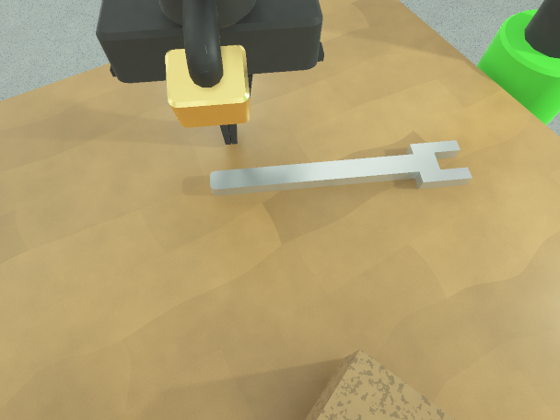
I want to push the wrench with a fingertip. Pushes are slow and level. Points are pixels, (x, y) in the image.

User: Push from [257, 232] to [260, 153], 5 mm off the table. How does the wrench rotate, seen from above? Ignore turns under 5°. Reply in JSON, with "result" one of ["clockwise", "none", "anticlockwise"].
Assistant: {"result": "clockwise"}
